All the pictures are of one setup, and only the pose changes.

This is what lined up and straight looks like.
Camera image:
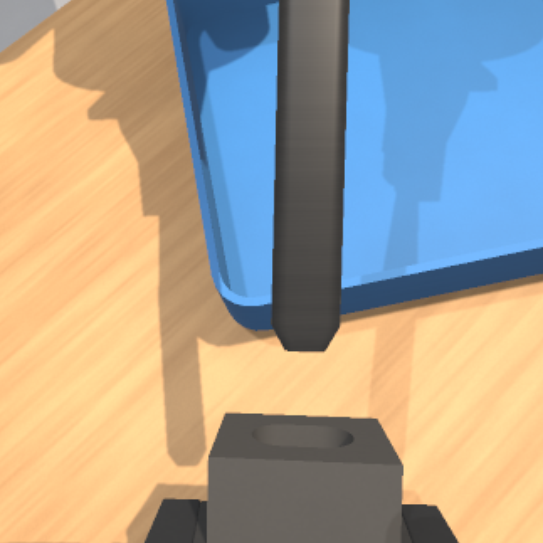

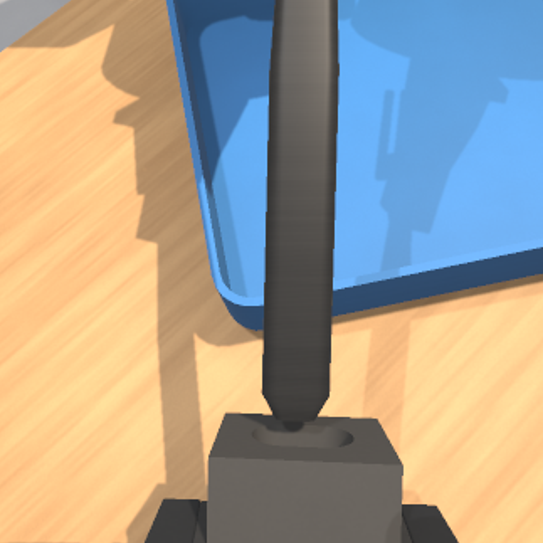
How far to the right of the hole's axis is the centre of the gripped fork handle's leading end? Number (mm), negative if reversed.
-1.3

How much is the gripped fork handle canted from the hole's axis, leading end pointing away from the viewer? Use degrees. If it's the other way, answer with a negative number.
0

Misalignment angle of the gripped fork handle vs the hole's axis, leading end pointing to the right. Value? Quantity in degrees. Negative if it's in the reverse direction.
0

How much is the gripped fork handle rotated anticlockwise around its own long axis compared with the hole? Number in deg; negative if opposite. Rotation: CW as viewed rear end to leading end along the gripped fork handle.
0

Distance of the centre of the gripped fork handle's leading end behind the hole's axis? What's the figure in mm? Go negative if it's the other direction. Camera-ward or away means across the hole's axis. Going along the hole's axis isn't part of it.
0.9
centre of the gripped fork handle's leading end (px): [295, 418]

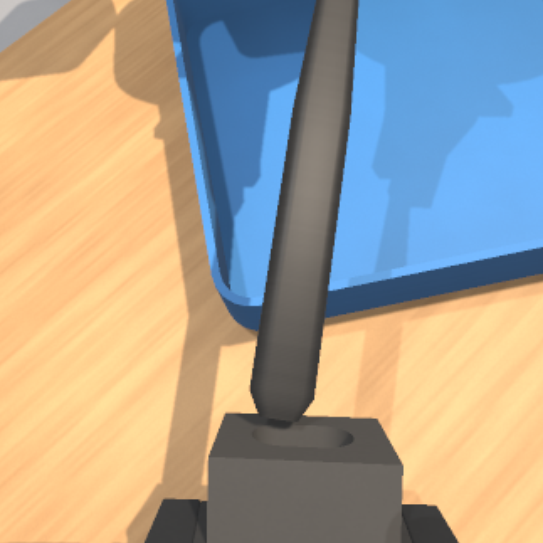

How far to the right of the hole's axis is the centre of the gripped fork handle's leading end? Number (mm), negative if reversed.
-4.0

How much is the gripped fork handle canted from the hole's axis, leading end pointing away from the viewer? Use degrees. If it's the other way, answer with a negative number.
-14

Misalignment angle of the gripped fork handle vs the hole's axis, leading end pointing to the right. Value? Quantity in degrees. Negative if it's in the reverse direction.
-7

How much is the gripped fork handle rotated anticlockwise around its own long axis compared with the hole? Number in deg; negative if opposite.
9

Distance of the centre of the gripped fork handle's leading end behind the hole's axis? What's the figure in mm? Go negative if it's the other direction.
2.2
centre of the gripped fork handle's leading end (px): [278, 419]

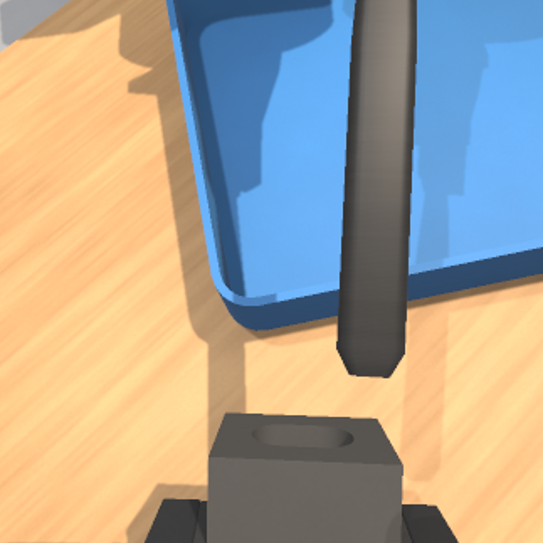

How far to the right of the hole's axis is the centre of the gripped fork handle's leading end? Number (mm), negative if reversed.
10.4

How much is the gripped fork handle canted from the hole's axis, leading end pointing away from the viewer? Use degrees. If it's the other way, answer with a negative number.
-6

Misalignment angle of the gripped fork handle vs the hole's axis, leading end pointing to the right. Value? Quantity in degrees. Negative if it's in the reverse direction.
-1

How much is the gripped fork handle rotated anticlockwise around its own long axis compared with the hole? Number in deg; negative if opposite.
0

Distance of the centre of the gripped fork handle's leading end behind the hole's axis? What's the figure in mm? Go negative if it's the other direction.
2.3
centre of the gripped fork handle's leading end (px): [369, 375]

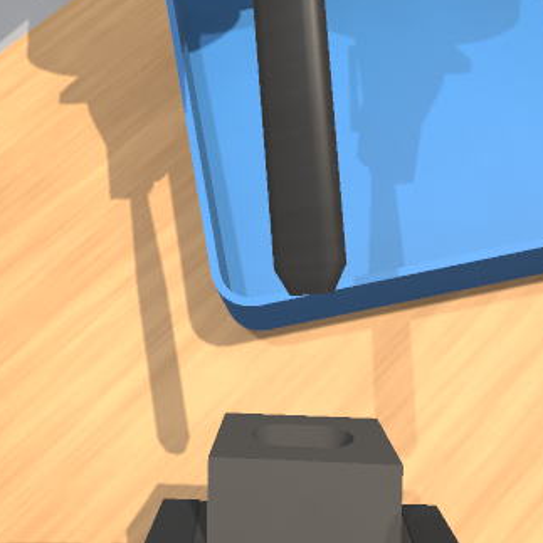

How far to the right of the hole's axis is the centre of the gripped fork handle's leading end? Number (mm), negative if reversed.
0.8

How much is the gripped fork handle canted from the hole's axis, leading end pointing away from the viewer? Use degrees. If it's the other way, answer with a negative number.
-4

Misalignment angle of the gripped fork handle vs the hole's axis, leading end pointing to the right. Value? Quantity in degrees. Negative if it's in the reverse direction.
6

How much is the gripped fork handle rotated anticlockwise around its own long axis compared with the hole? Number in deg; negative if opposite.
-28

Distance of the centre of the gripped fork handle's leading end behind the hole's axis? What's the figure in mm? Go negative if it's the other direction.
-8.6
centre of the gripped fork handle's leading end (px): [311, 294]

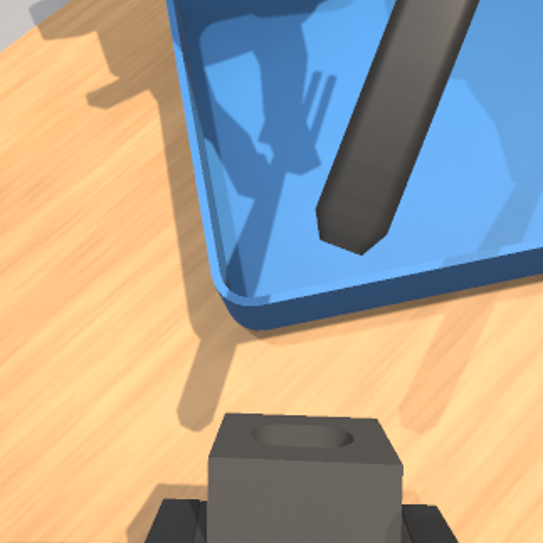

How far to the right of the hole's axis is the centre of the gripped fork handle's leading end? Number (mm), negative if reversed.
5.0

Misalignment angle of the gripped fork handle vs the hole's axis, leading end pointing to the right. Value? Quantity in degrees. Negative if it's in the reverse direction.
-20

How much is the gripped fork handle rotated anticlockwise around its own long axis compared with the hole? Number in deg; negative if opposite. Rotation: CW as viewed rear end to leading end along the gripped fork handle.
-7

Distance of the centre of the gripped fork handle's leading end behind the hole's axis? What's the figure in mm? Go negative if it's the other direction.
-6.4
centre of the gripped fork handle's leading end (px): [340, 247]

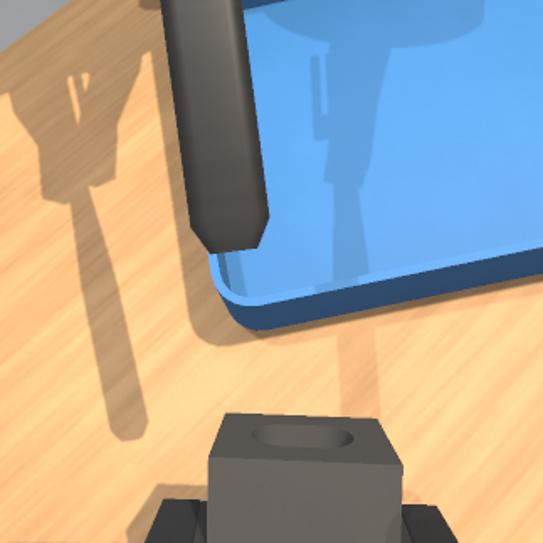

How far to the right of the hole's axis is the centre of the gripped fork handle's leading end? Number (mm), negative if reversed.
-10.8

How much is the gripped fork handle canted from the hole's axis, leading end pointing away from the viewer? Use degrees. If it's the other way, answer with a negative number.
0

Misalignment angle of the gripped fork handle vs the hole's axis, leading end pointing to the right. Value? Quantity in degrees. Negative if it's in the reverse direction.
9

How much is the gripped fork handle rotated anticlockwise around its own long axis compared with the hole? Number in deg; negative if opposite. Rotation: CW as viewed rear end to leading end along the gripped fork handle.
4

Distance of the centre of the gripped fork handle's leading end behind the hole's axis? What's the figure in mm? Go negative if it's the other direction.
-11.5
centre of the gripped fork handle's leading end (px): [233, 251]

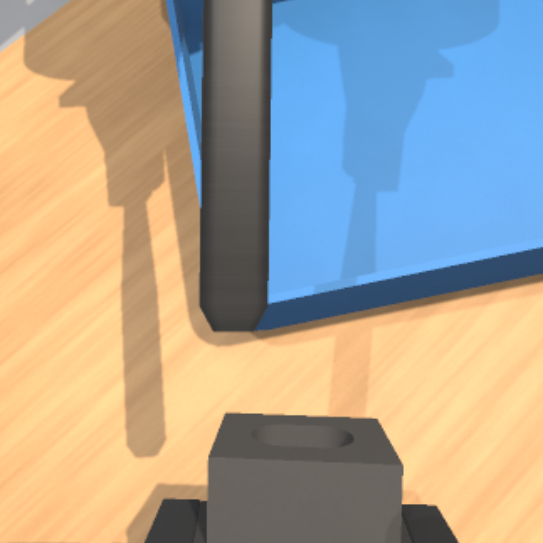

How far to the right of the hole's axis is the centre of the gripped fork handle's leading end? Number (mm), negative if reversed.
-11.5

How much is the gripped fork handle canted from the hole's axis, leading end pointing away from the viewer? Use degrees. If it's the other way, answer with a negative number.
-2

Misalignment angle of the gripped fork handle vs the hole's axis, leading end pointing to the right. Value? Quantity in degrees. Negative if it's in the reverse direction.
1

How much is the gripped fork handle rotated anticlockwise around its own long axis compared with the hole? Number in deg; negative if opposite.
10

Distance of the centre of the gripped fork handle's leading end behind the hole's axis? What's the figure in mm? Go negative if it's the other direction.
-0.3
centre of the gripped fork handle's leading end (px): [233, 331]
